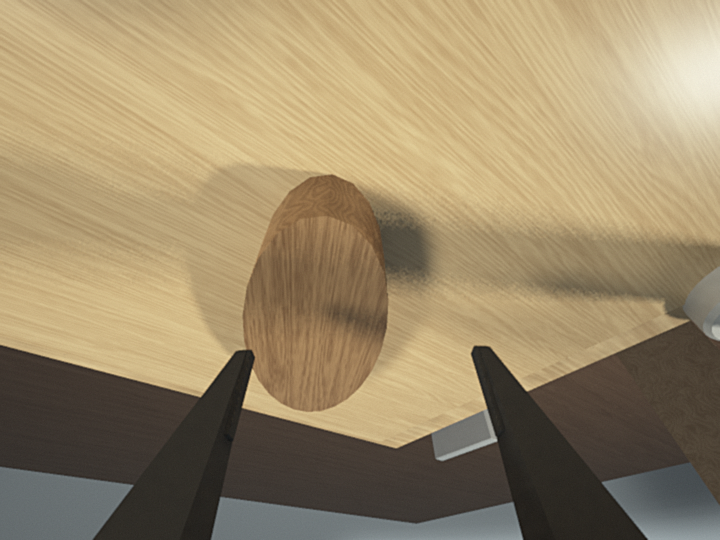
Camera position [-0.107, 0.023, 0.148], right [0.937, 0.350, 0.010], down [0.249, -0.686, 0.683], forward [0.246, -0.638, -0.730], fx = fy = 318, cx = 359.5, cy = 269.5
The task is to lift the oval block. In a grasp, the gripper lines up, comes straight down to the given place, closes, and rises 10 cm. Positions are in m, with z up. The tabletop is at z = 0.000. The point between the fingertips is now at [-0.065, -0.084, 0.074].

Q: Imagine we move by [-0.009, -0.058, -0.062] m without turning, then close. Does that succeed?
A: Yes.

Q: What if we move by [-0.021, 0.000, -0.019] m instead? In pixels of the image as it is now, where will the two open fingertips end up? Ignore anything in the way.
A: [216, 307] and [420, 303]
